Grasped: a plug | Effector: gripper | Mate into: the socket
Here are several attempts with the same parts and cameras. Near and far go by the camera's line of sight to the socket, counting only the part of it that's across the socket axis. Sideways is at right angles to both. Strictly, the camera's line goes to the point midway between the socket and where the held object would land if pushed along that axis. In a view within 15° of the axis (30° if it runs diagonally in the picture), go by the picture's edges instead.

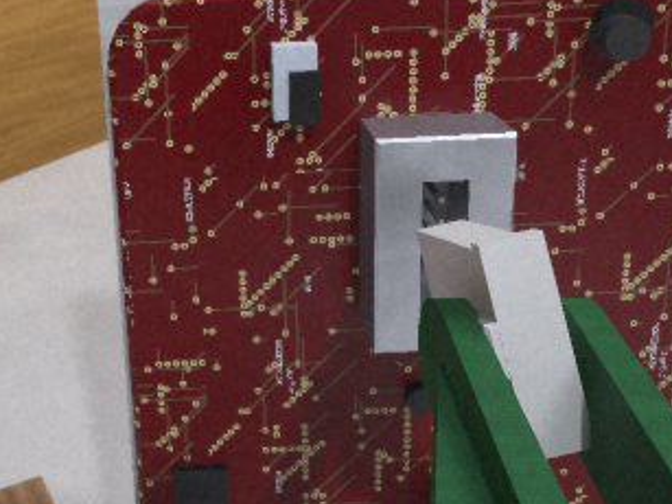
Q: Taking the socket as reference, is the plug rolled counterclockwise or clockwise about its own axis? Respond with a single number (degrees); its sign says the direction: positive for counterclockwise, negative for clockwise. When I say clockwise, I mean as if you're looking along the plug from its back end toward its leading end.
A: +10
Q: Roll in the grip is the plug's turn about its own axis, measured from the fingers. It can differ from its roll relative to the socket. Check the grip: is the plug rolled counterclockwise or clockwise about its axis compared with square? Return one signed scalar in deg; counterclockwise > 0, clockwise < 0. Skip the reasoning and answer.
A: +13
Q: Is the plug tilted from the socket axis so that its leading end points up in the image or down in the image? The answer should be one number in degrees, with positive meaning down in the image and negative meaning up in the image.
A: +18
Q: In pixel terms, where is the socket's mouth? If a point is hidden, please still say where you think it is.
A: (444,248)
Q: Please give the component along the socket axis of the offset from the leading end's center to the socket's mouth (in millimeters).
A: 13.0 mm

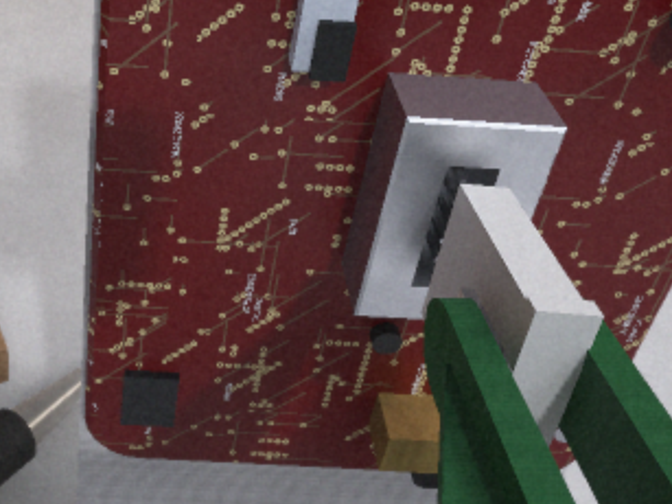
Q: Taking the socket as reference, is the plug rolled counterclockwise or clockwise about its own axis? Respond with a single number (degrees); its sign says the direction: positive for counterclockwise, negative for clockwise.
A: -2
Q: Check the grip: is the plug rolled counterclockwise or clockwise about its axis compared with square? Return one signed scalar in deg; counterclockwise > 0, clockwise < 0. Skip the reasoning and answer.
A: -6
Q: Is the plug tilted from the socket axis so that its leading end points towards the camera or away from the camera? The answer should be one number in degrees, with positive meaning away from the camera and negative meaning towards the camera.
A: +5
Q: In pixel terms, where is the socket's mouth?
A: (453,230)
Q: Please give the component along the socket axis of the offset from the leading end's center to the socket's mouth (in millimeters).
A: 3.5 mm

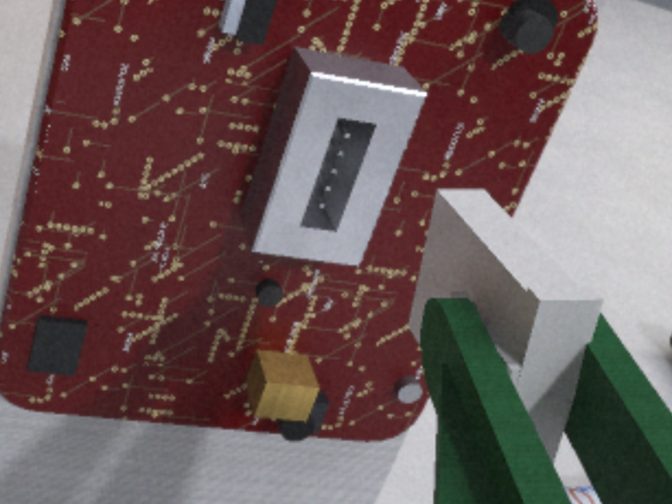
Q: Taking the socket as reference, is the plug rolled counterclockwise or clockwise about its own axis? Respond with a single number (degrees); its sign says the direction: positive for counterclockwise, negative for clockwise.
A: +9
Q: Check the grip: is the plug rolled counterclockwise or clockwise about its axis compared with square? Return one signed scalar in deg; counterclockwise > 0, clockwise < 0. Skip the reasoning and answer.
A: -4
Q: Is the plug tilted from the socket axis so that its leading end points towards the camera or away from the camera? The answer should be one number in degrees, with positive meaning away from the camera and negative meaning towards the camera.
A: +2
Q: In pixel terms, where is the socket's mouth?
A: (337,176)
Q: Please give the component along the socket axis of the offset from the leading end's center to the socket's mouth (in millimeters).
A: 28.3 mm

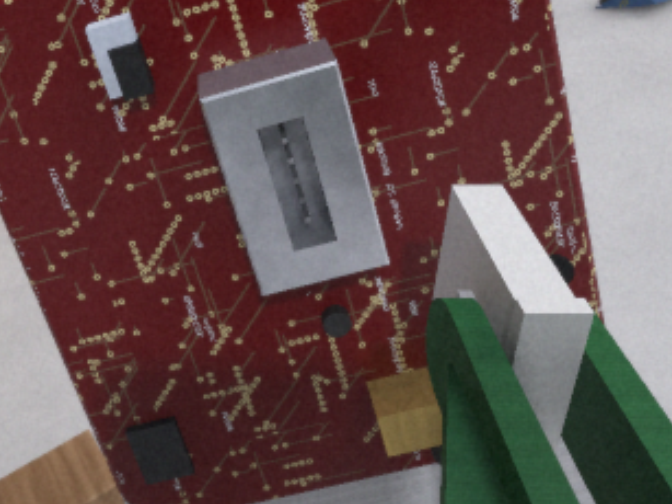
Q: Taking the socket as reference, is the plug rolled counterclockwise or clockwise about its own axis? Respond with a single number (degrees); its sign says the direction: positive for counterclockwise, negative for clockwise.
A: -18
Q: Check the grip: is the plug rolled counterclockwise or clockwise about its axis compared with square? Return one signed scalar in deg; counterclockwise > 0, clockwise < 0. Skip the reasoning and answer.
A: 0
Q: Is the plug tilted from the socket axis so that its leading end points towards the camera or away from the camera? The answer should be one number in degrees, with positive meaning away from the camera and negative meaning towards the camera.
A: -6
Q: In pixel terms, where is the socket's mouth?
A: (298,186)
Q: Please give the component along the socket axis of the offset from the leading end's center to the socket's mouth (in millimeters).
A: 14.2 mm

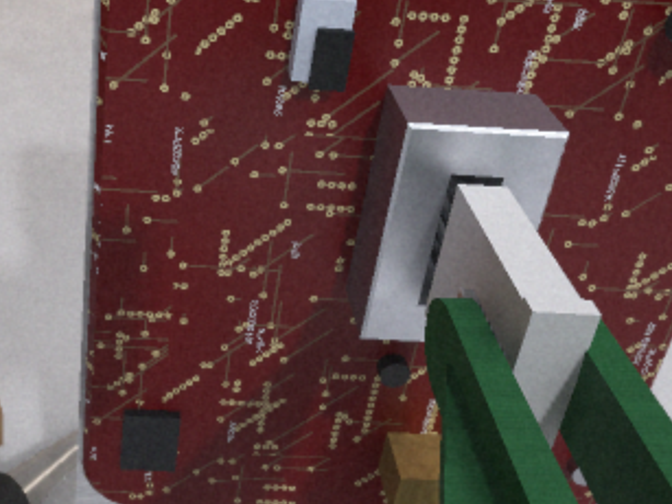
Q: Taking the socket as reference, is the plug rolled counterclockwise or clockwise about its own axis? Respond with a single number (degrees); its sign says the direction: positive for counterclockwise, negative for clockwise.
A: 0
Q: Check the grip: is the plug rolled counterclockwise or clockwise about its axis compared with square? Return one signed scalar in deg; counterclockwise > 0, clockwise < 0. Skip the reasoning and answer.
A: -4
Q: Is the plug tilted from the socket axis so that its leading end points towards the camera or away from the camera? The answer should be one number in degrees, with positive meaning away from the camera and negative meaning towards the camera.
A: 0
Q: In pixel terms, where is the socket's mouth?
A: (459,244)
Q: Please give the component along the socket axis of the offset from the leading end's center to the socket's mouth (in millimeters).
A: 1.3 mm

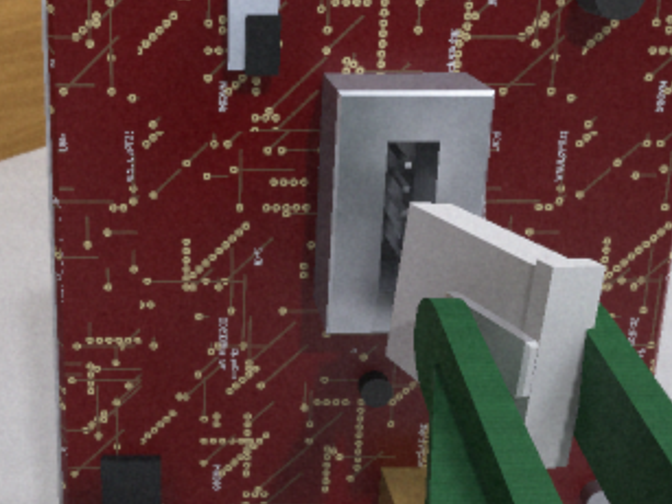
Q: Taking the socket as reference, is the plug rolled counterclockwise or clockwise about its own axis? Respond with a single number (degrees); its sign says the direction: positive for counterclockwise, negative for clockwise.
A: -7
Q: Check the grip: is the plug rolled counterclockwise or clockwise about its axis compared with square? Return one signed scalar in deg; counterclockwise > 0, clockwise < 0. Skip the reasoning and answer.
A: -7
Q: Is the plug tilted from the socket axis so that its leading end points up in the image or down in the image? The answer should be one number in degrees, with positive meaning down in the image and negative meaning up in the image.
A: +3
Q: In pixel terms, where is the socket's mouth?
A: (408,217)
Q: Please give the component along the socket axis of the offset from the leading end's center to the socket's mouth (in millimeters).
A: 3.4 mm

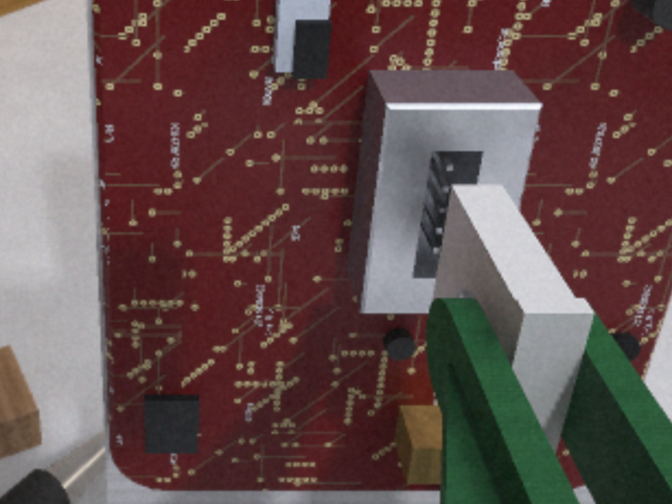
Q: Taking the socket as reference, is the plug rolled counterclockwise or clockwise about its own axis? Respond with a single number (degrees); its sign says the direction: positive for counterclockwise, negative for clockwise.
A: 0
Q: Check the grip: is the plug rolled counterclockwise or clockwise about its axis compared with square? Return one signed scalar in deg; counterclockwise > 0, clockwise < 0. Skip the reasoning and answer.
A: 0
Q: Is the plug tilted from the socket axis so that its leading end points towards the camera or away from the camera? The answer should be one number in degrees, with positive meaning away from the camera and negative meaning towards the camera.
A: 0
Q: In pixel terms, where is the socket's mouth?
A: (446,217)
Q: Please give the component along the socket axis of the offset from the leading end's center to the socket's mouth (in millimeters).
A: 6.8 mm
